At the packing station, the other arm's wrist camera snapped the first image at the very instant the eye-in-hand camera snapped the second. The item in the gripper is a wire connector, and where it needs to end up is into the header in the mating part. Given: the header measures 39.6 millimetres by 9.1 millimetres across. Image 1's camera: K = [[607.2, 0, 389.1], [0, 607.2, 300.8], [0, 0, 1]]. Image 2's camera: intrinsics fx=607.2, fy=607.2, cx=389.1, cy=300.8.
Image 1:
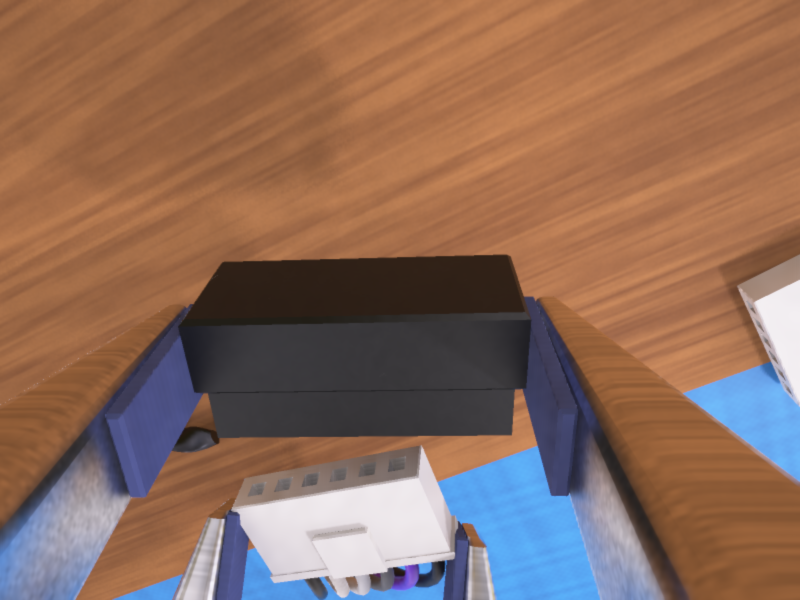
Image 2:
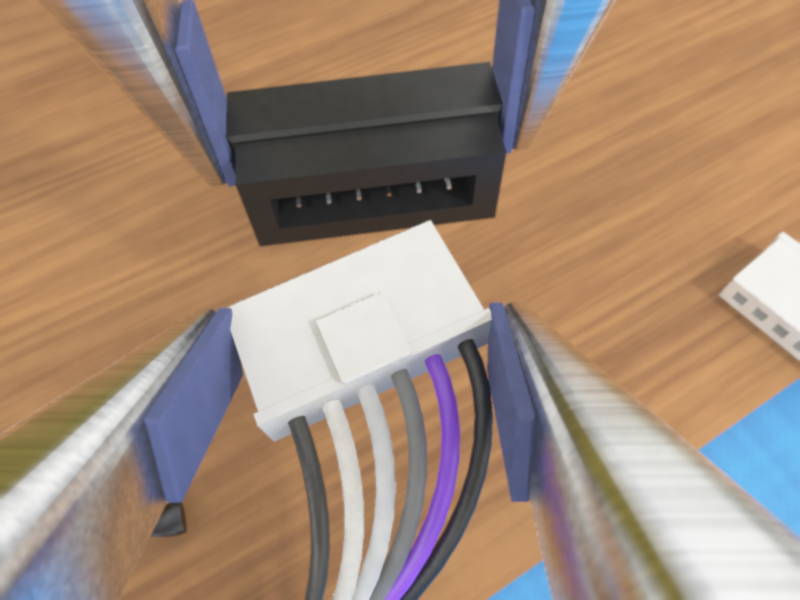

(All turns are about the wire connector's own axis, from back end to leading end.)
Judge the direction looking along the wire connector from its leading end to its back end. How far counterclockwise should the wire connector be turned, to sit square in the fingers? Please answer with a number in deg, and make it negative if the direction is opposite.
3
